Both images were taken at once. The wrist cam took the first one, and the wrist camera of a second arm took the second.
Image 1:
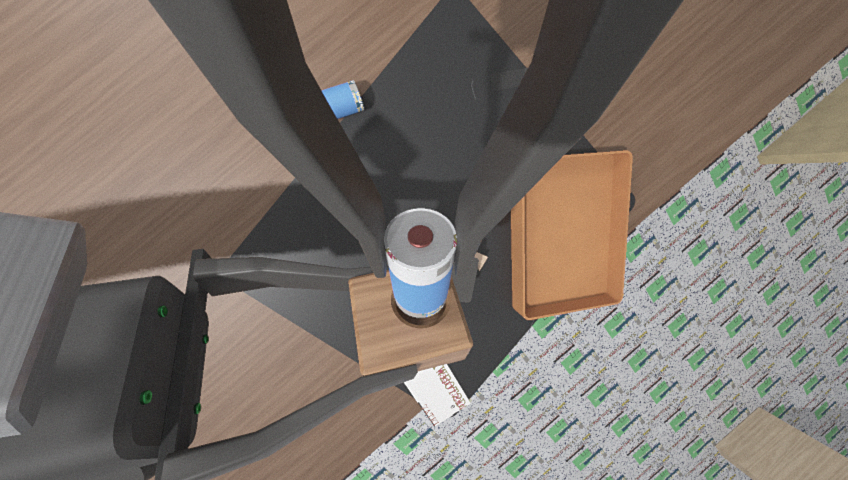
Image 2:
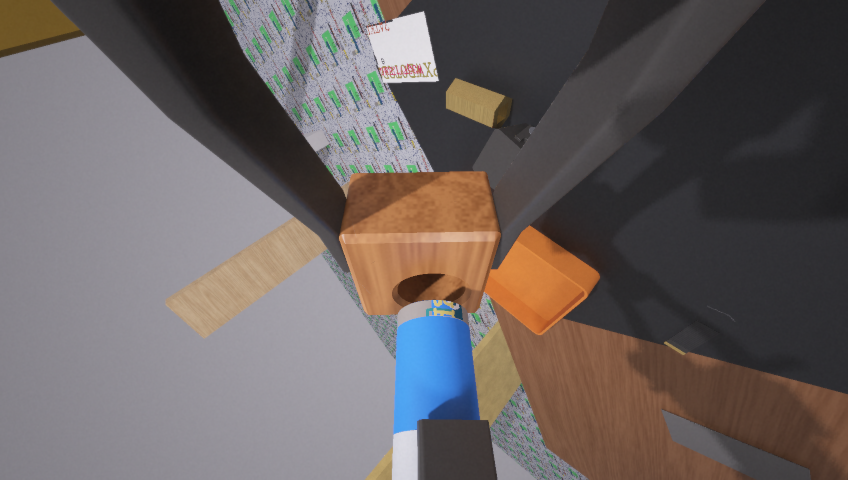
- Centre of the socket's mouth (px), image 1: (420, 298)
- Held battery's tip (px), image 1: (420, 291)
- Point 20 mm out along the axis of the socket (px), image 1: (420, 282)
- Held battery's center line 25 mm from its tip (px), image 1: (420, 269)
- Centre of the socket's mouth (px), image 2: (431, 294)
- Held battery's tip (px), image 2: (432, 315)
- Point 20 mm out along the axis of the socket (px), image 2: (433, 345)
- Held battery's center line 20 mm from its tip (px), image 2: (434, 371)
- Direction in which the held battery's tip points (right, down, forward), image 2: [-0.02, -0.78, 0.62]
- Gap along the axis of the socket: 9 mm
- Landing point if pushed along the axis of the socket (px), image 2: (431, 294)
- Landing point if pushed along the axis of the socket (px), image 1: (420, 298)
